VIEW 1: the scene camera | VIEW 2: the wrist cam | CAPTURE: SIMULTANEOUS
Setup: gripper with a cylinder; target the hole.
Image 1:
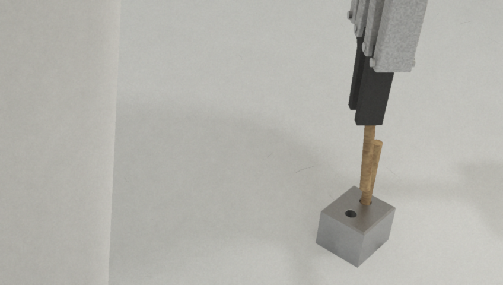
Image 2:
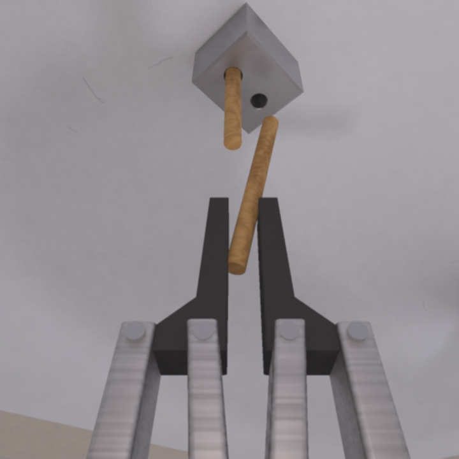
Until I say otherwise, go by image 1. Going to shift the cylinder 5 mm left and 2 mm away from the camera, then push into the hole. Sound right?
No. Tilt the cylinder's tail end 6° right and 10° toward the camera, pivoting on its leading end. Then make that move, and push it straight in.

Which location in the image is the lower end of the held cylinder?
(364, 188)

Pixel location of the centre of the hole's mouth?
(350, 213)

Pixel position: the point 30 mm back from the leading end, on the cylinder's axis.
(369, 138)

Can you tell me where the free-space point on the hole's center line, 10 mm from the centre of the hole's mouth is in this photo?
(353, 199)

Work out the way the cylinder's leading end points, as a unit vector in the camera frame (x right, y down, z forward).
[-0.02, 0.91, 0.41]

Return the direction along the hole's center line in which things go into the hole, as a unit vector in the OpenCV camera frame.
[-0.08, 0.82, 0.57]

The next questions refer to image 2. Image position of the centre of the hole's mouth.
(259, 101)

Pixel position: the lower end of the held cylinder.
(270, 122)

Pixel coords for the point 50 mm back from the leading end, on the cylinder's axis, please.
(245, 226)

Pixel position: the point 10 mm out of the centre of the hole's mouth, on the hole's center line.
(259, 116)

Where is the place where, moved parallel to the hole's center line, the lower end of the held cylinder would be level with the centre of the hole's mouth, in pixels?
(268, 92)

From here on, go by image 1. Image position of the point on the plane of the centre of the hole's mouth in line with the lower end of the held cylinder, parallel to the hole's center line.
(359, 217)
